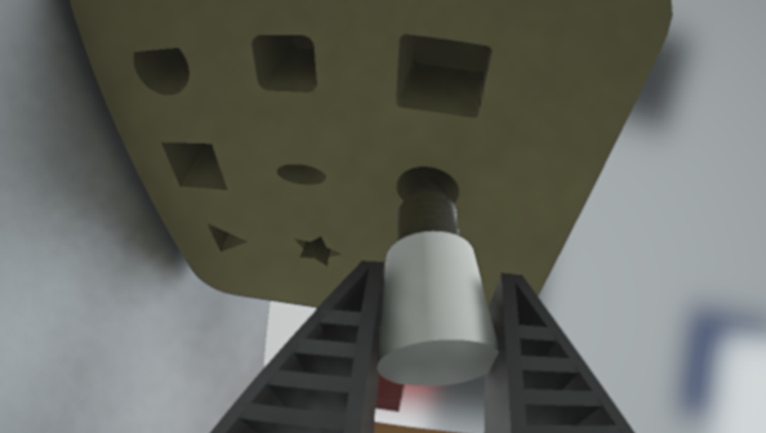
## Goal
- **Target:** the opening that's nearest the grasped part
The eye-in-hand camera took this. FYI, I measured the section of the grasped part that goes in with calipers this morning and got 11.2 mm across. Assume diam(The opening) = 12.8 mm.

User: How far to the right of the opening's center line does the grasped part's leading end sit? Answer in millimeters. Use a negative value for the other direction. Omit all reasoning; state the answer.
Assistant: 0
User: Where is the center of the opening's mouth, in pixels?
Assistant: [427, 190]
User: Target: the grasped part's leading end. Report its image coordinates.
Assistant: [425, 192]
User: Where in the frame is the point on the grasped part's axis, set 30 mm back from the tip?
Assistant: [435, 327]
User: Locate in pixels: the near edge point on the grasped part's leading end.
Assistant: [427, 182]
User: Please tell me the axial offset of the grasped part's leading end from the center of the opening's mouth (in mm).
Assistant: 1 mm
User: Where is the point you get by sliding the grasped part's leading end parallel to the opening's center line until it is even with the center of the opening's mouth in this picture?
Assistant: [425, 190]
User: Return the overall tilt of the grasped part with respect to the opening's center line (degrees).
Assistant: 12°
